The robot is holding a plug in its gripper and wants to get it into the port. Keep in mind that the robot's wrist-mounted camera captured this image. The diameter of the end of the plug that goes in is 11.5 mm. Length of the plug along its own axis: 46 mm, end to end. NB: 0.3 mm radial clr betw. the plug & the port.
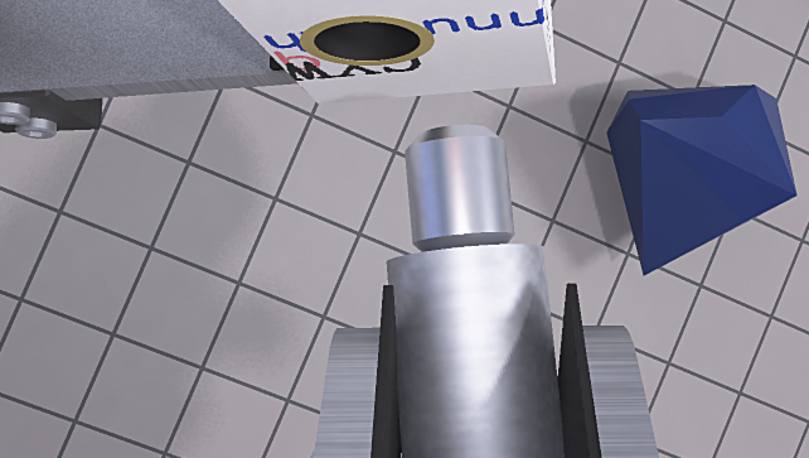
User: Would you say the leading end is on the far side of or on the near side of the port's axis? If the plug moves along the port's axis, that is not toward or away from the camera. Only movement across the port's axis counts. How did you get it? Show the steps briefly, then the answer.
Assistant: Leading end at (453, 133), port at (367, 42)
Gap along the axis ≈ 10.8 mm
Pushed straight in, it lands at (450, 43)
Its miss has a component of 3.4 px to the far side
Scale that way ≈ 3.2 px/mm
Offset = 3.4 / 3.2 = 1.1 mm
Final answer: far side
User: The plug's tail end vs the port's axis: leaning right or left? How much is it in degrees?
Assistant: right, 3 deg
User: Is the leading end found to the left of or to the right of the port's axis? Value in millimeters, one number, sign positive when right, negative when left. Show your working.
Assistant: Leading end at (453, 133), port at (367, 42)
Gap along the axis ≈ 10.8 mm
Pushed straight in, it lands at (450, 43)
Its miss has a component of 82.9 px right
Scale that way ≈ 8.64 px/mm
Offset = 82.9 / 8.64 = 9.6 mm
Final answer: 9.6
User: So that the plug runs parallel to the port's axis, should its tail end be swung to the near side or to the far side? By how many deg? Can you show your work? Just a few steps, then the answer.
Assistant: If it were straight, the plug would be seen about 74° from end-on
It's seen about 77° from end-on
Its tail end leans 77 - 74 = 3° to the far side, so its leading end points to the near side
Final answer: near side, 3 deg
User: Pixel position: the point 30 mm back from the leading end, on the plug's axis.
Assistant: (478, 400)
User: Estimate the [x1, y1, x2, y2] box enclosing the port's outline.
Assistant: [314, 21, 420, 60]
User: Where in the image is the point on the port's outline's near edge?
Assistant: (364, 21)
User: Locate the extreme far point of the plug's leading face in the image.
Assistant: (452, 140)
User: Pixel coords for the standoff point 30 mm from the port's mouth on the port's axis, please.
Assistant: (372, 302)
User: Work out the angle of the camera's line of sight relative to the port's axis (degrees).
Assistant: 68 deg
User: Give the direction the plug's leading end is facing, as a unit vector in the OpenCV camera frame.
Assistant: [-0.09, -0.98, 0.16]
